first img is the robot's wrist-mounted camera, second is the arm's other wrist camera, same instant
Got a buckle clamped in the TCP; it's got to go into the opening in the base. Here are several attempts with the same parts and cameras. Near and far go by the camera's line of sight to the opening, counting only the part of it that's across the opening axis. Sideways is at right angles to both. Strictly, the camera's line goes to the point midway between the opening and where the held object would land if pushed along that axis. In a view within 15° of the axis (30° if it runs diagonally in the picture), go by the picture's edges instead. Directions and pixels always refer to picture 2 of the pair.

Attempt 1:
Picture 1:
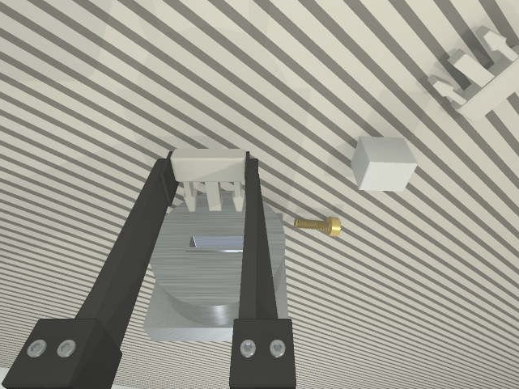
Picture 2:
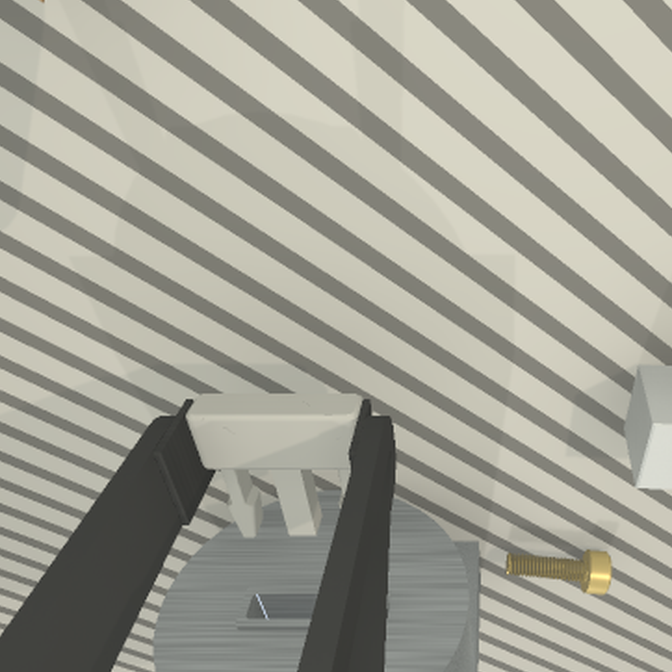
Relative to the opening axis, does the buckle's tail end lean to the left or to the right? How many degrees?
right, 2°
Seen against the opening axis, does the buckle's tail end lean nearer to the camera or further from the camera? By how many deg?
further, 4°
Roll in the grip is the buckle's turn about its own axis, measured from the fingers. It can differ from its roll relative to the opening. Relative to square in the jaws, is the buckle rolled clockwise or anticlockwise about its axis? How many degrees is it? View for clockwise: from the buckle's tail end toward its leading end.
0°

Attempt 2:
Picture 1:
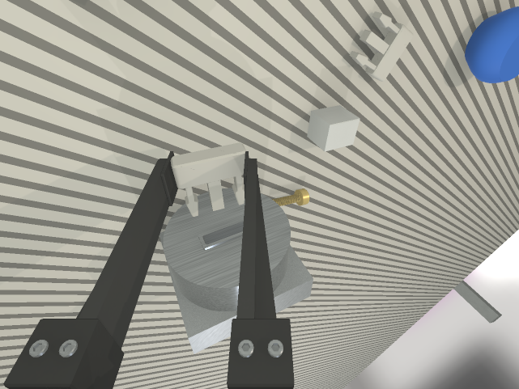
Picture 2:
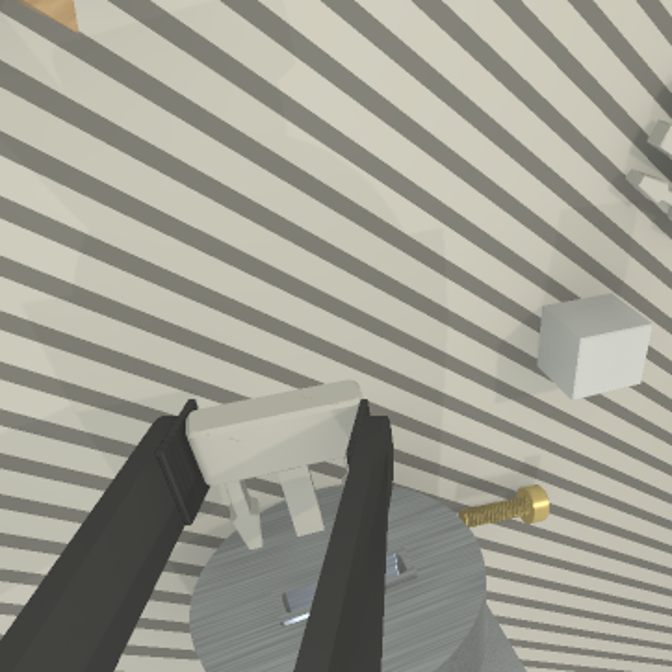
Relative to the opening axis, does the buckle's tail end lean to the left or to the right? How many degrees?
left, 1°
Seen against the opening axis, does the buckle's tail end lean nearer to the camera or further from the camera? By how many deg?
nearer, 1°
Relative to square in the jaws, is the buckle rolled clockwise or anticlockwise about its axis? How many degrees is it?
anticlockwise, 19°

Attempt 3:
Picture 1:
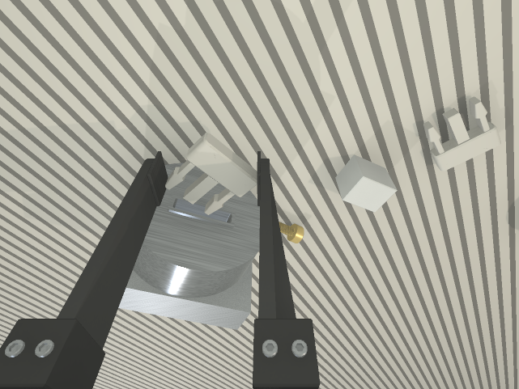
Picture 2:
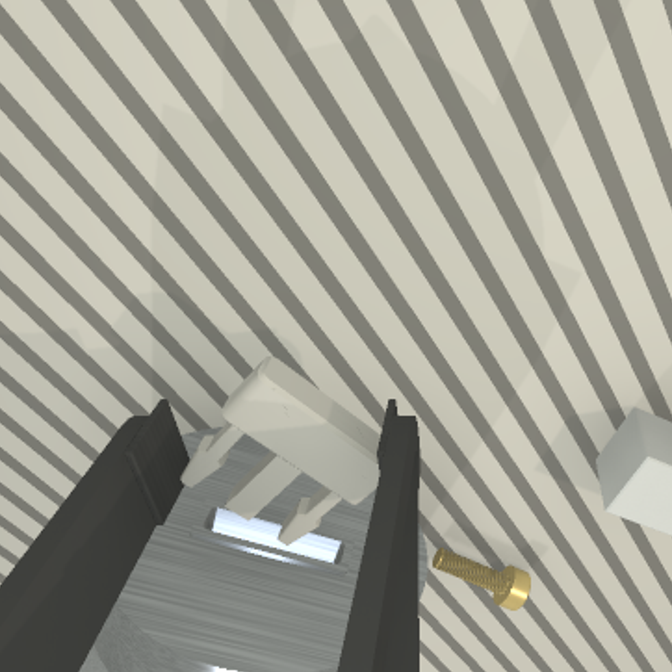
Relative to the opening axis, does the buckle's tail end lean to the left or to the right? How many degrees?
right, 23°
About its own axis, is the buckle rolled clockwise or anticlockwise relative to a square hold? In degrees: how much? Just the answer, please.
anticlockwise, 1°

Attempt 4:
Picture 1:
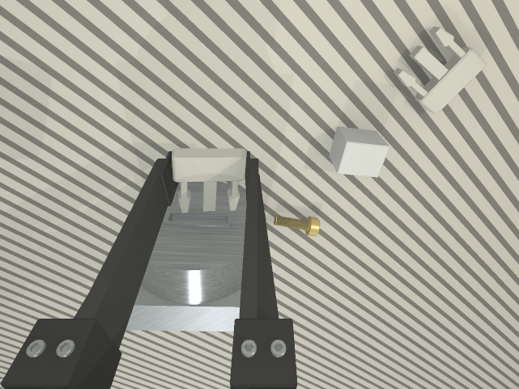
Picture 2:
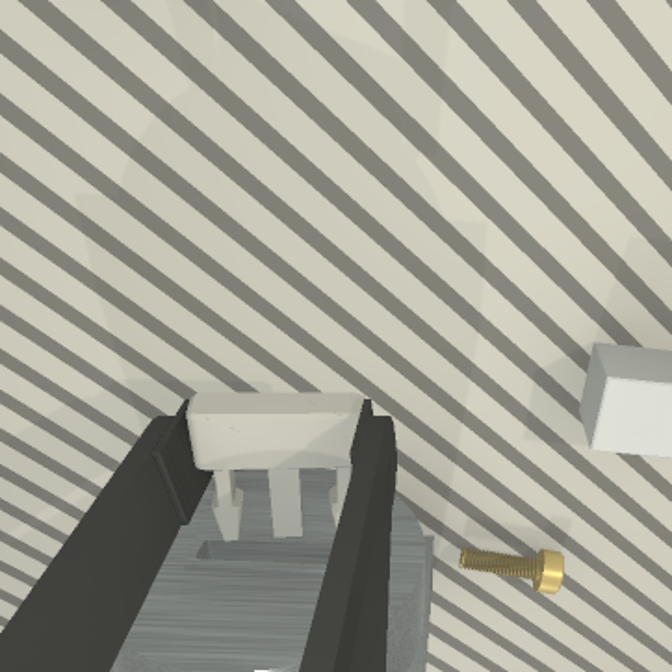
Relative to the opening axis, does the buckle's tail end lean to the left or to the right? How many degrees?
right, 1°
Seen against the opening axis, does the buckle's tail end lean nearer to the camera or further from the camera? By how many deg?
nearer, 7°
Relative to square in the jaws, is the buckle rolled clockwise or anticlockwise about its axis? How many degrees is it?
anticlockwise, 11°

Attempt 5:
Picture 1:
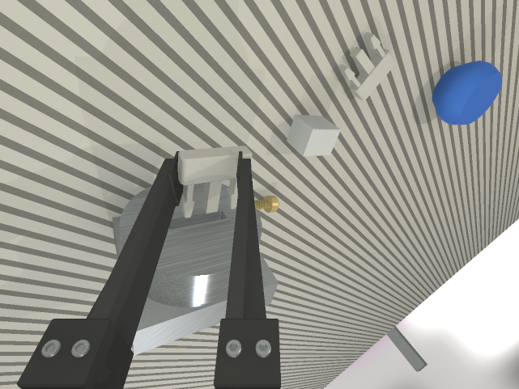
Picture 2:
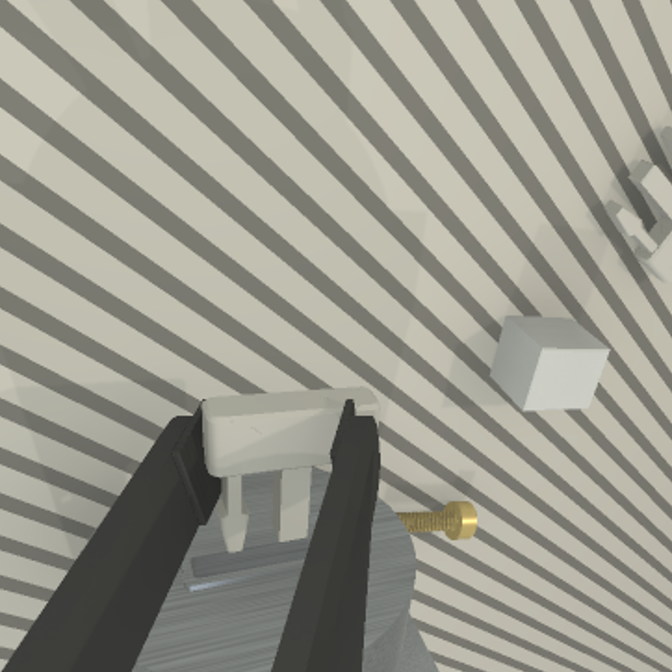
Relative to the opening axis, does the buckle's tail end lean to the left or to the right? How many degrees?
0°
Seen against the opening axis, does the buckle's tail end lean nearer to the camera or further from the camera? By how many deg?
0°
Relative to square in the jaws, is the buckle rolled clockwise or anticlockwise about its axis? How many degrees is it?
anticlockwise, 29°
